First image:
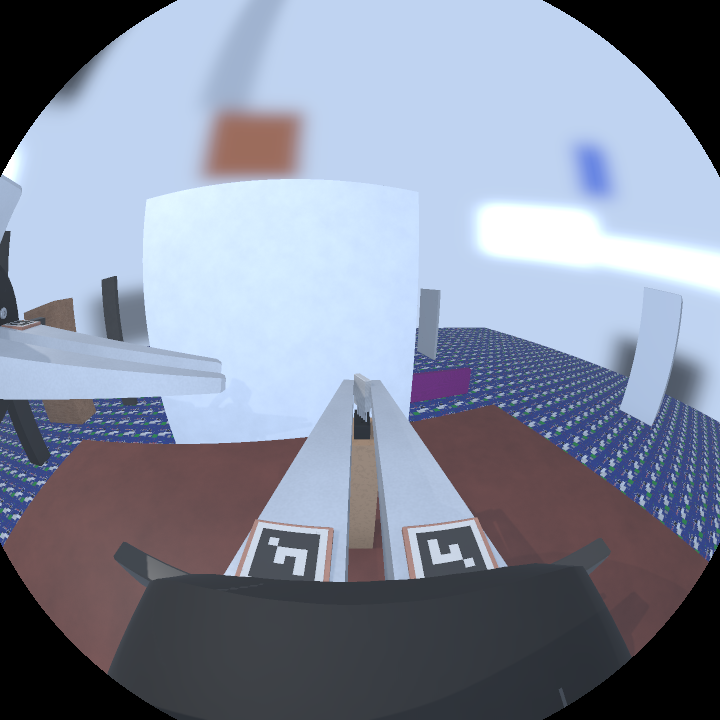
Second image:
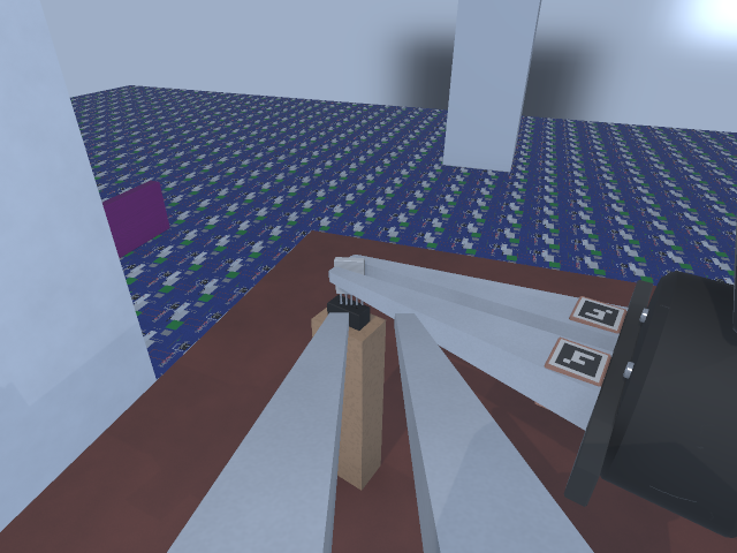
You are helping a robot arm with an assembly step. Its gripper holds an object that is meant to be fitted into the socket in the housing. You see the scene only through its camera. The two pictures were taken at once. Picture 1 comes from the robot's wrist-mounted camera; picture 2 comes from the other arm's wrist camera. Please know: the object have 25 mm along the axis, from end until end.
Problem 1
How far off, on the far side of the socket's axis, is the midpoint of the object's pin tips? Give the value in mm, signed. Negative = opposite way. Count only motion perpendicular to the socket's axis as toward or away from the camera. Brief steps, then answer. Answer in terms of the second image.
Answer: The second image: tip at [351, 304], socket at [348, 304]
The first image: tip at [361, 417], socket at [361, 417]
Let g be the gap along the axis, d the offset away from the second image's camera, and s the offset to the right in the second image
s ≈ 1.7 mm
In the second image it looks -0.1 mm out along the axis: 0.82 g + 0.57 d = -0.1
In the first image it looks 0.0 mm across the axis (right is positive): 0.79 d + 0.61 s = 0.0
Solving: g = 0.8 mm, d = -1.3 mm
Final answer: -1.3
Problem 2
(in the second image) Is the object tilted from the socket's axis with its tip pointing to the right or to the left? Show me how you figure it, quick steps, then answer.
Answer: Tip at [351, 304]
20 mm back along its center line: [349, 268]
If it were straight, that would be at [351, 268]
The difference has a component of 1.7 px to the left
At about 2.18 px/mm, that's 1.7 / 2.18 = 0.8 mm
Its top leans asin(0.8 / 20) = 2° that way, so its tip points to the right
Final answer: right
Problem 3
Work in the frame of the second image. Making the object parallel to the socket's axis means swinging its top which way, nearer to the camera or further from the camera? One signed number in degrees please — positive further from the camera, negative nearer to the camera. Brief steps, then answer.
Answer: If it were straight, the object would be seen about 55° from end-on
It's seen about 57° from end-on
Its top leans 57 - 55 = 2° further from the camera, so its tip points nearer to the camera
Final answer: -2
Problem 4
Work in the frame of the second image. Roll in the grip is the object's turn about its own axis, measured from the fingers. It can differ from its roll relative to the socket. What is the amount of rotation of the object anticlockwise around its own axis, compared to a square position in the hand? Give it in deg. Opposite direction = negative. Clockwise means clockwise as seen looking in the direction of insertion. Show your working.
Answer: Across its tip, its midline runs from [340, 303] to [363, 305]
Square in the fingers, that would run from [342, 301] to [361, 307]
So it's rolled about 26° anticlockwise
Final answer: 26
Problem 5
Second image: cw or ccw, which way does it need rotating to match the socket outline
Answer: cw
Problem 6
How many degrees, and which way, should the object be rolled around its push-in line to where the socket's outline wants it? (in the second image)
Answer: 26° clockwise.
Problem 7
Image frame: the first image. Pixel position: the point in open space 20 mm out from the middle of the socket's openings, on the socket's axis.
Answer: [362, 385]
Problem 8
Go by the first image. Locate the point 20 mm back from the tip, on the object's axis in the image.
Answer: [362, 385]
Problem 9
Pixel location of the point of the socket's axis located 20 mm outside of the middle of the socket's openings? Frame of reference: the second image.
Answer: [347, 268]
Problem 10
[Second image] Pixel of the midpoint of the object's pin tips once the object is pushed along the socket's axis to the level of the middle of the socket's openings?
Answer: [351, 305]
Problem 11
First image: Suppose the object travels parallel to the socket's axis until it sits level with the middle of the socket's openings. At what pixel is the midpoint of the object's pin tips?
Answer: [361, 419]
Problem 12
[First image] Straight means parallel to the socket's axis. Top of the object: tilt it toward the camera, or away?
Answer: Toward
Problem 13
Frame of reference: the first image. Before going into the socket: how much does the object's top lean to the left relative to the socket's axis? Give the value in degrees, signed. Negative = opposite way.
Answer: 0
